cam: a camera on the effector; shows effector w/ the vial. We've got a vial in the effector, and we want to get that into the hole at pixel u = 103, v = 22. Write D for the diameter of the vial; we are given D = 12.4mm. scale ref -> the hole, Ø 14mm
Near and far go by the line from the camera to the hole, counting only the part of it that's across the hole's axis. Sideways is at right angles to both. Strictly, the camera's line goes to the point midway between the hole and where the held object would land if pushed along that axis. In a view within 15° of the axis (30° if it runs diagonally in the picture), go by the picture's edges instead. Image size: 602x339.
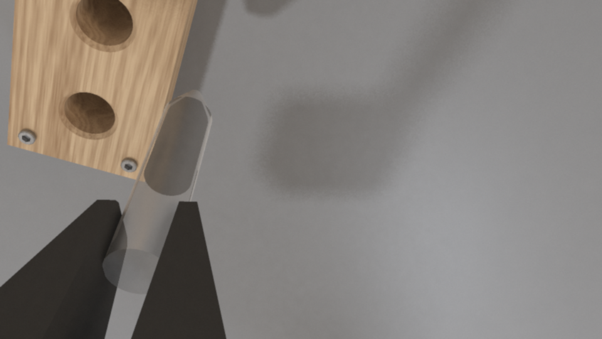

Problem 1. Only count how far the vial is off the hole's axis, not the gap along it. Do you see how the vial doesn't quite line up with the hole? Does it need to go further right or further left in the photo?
It needs to go further left.
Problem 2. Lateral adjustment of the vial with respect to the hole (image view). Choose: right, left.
Left
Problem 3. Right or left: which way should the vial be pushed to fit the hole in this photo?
It should be pushed to the left.
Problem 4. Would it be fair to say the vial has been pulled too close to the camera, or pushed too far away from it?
pushed
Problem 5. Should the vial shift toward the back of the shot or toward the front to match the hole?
Toward the front
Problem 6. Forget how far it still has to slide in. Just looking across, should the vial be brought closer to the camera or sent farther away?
closer
